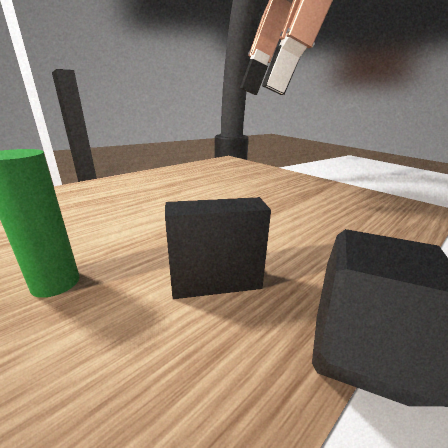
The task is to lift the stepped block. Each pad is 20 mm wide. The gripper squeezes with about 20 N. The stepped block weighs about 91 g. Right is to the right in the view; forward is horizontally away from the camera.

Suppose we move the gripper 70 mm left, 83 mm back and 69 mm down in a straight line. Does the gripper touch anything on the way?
No
